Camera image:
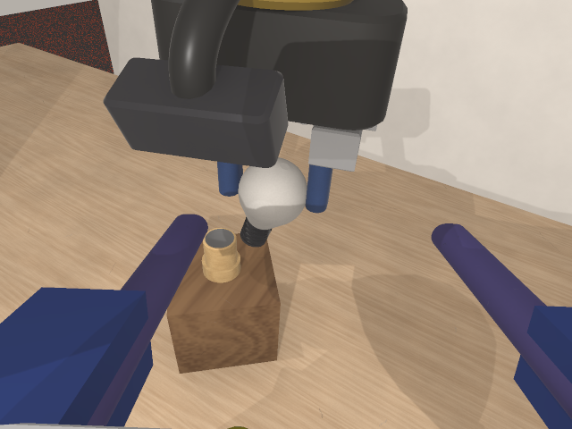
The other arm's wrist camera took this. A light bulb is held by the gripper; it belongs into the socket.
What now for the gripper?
Tilt the light bulb's top 16° left and 8° away from the camera, pivoting on its bottom. Move the light bulb 20.2 mm left and 4.6 mm away from the camera. Then slide it straight in.

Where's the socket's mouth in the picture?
(219, 238)

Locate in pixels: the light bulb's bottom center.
(252, 237)

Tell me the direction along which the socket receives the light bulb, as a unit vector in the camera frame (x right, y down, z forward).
[-0.05, 0.78, 0.62]

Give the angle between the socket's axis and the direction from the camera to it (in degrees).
48°

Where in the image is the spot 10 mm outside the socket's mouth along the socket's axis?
(218, 225)

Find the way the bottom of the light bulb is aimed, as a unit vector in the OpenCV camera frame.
[-0.34, 0.67, 0.66]

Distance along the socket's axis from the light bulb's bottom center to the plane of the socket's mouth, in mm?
3.8 mm

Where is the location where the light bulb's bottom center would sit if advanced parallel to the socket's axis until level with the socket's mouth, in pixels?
(252, 241)

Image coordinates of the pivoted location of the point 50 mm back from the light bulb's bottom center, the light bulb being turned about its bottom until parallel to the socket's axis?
(252, 166)
